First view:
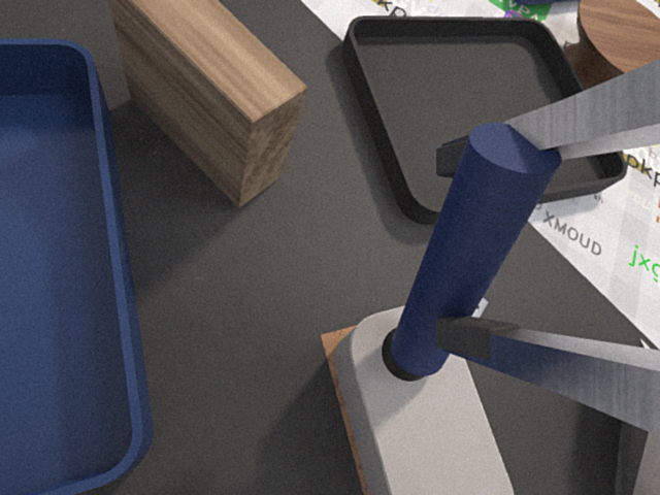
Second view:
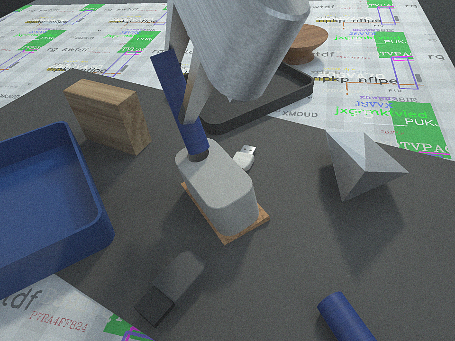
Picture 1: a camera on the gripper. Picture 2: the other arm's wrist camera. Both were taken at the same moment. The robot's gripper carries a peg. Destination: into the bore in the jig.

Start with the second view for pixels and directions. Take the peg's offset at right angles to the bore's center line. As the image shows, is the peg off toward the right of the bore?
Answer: Yes
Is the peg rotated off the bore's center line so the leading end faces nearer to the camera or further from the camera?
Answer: nearer
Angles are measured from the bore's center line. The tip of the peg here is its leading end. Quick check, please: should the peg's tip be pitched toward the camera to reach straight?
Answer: No
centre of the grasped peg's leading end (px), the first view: (418, 350)
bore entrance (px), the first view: (408, 352)
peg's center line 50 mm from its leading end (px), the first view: (473, 232)
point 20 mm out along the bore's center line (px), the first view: (430, 344)
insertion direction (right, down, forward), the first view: [-0.13, 0.34, 0.93]
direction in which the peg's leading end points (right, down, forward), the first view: [-0.10, 0.70, 0.71]
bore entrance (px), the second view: (198, 154)
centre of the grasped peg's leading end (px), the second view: (199, 149)
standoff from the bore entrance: 3.6 mm
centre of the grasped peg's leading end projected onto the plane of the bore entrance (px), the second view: (200, 152)
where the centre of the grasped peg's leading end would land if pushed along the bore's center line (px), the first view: (414, 352)
